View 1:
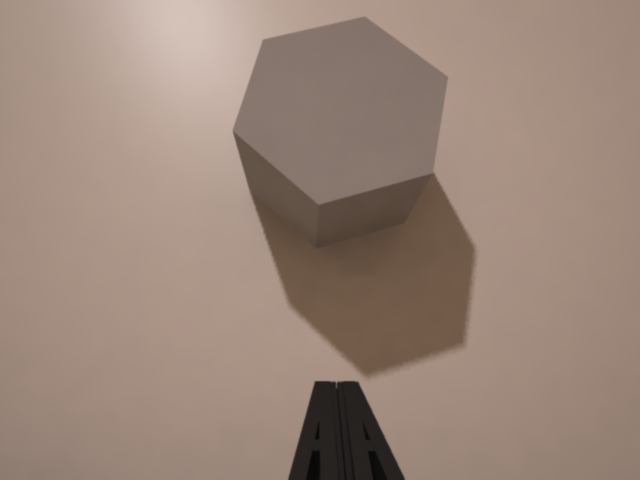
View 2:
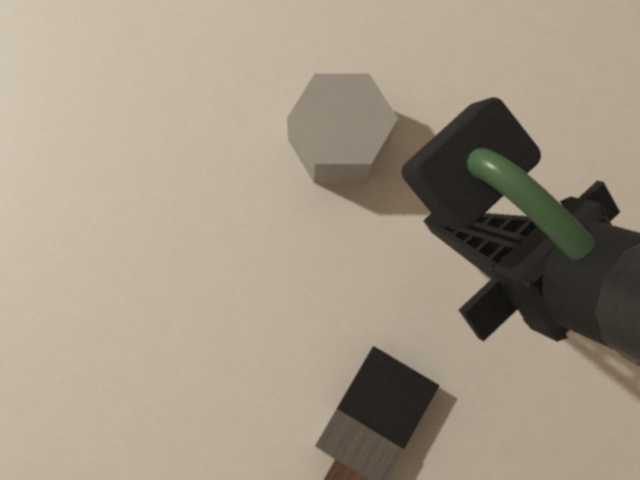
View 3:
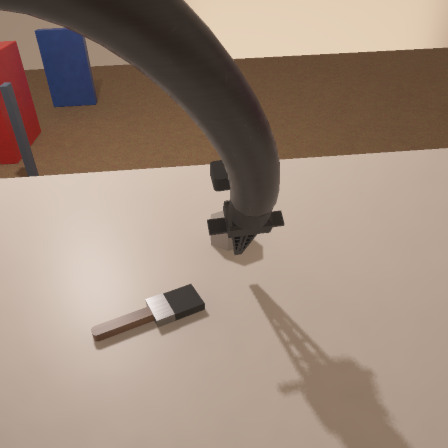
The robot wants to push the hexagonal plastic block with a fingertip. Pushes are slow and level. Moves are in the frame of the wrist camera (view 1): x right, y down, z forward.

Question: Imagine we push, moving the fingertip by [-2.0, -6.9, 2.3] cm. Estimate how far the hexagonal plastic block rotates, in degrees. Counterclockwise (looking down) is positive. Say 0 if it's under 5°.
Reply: -17

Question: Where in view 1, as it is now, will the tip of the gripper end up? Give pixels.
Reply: [266, 147]
